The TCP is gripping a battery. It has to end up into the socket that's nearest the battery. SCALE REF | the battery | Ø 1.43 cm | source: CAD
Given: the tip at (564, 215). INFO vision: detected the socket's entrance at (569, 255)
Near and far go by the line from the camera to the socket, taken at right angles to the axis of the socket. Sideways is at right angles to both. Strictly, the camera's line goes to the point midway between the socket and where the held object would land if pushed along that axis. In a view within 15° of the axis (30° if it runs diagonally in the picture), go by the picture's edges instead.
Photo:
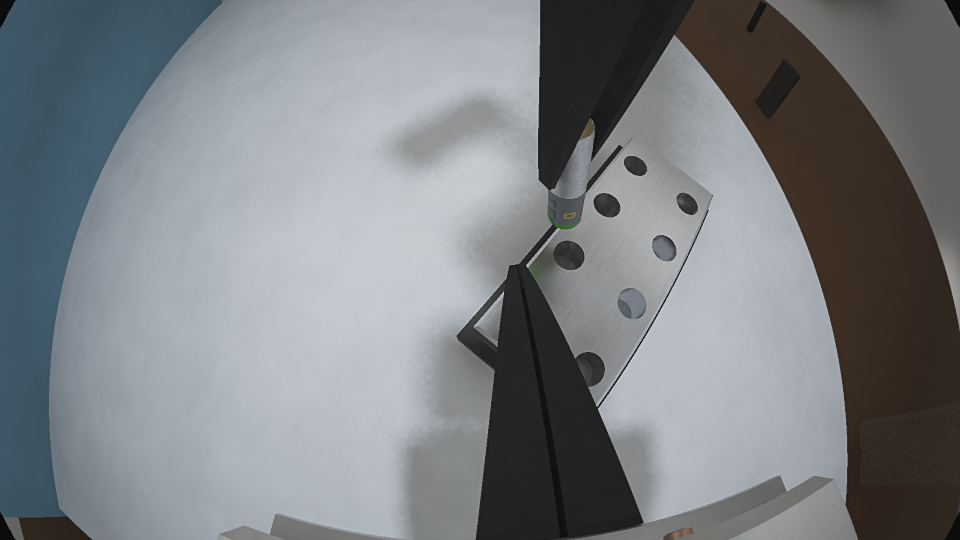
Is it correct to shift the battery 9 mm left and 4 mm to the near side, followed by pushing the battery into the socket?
No. That move goes the wrong way. Tilt the battery's top 9° right, pivoting on its tip. Move the battery 9 mm right and 4 mm to the near side. Then push it straight in.

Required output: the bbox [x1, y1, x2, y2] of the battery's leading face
[547, 201, 581, 229]

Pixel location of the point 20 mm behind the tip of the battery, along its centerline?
(567, 185)

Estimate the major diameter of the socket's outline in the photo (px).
32

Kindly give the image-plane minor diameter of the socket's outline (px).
28

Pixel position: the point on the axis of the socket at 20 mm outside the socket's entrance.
(580, 235)

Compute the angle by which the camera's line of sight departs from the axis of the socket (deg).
28

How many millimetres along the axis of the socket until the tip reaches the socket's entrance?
22 mm

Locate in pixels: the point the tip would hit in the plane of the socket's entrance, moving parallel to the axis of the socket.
(554, 239)

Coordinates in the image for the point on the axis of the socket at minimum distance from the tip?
(581, 232)
